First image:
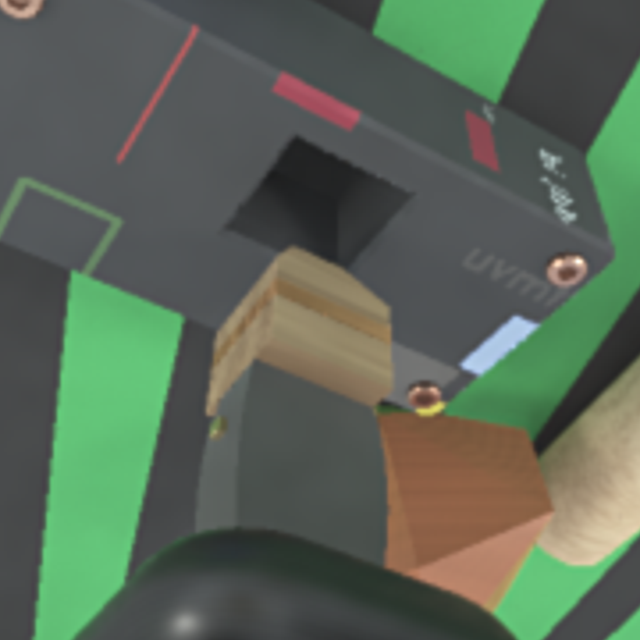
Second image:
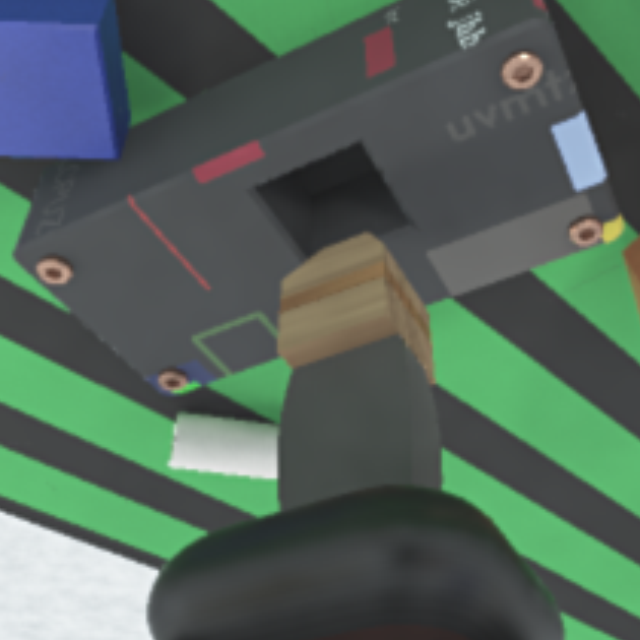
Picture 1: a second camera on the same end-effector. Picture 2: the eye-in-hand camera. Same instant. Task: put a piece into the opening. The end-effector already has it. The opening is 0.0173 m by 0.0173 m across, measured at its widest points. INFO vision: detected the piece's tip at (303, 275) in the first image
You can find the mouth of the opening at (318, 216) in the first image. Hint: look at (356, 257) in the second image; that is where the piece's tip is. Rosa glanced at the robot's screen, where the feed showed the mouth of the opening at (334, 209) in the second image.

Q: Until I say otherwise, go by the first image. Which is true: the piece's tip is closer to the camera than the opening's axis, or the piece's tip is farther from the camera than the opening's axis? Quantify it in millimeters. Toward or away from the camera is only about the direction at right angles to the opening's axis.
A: 4.8 mm farther
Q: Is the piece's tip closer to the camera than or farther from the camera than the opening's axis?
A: Farther
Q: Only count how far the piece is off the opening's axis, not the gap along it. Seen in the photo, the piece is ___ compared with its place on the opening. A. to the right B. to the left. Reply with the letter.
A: B
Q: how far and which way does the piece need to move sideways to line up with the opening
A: 1.8 mm right
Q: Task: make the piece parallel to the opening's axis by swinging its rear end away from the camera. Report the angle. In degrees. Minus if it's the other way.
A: 1.0
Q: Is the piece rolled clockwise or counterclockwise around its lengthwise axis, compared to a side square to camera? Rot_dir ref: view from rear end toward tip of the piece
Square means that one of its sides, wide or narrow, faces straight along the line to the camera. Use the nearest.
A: Clockwise
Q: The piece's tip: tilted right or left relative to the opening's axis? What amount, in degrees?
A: 1.1° right
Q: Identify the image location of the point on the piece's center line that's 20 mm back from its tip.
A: (297, 398)
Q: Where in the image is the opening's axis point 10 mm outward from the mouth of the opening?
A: (317, 270)
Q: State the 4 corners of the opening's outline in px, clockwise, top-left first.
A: (294, 140), (413, 199), (338, 283), (226, 232)
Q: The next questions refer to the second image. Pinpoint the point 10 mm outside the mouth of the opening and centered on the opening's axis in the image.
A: (335, 256)
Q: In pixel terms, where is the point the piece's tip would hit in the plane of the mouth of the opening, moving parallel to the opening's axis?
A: (354, 229)
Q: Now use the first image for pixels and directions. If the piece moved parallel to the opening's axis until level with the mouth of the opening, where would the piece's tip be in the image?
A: (304, 244)
